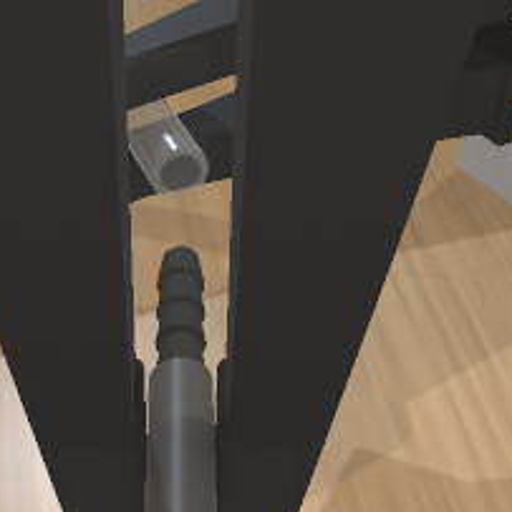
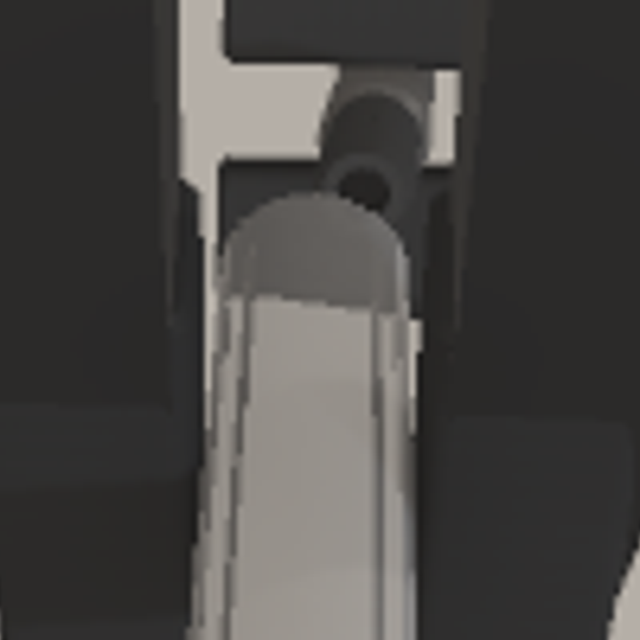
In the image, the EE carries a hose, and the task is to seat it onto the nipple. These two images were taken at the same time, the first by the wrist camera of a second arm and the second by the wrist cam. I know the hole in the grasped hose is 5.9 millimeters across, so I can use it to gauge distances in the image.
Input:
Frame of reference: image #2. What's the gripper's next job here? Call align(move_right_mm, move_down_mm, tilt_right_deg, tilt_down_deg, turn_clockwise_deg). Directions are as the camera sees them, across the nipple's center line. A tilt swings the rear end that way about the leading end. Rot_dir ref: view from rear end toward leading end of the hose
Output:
align(1.5, 0.0, -2, -19, 0)
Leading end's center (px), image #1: [180, 173]
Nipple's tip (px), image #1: [180, 260]
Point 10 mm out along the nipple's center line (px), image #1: [180, 214]
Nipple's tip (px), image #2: [363, 194]
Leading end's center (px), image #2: [313, 271]
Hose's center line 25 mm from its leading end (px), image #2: [303, 613]
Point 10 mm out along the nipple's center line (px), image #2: [356, 225]
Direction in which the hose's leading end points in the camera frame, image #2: [0.01, -0.72, 0.70]
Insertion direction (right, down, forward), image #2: [0.05, -0.44, 0.90]
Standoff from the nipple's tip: 22.5 mm
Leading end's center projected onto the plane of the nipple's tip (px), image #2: [334, 193]
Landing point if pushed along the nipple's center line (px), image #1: [180, 270]
